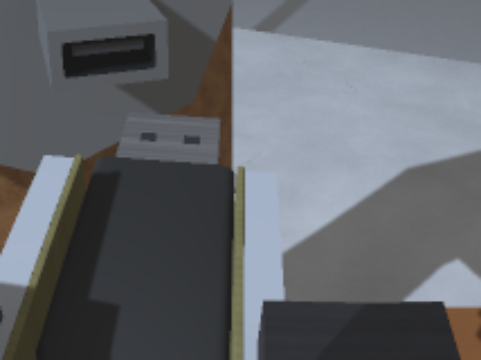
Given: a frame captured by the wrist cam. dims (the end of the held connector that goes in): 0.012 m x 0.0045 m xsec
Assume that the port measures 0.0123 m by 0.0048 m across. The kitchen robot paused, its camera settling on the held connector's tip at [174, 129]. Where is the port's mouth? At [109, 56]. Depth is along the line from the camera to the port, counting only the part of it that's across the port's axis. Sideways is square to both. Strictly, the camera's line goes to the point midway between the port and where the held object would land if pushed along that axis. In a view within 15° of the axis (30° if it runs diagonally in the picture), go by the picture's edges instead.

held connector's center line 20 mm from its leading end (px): [156, 229]
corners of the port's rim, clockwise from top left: [61, 43], [155, 33], [156, 68], [64, 78]
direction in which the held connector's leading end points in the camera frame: [0.01, -0.41, 0.91]
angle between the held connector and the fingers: 0°
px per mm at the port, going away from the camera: 7.2
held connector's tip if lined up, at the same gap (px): [116, 68]
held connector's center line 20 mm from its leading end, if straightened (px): [224, 208]
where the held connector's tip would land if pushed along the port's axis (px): [164, 114]
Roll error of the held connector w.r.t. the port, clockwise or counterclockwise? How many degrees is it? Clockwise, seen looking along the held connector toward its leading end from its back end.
2° clockwise
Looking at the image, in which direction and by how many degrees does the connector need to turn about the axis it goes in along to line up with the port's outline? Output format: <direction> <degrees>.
counterclockwise 2
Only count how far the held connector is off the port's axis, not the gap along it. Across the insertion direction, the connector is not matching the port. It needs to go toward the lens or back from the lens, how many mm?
Toward the lens, 11.4 mm.
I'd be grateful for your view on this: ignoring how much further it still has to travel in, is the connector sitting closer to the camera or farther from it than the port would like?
farther
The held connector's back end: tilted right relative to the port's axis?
no
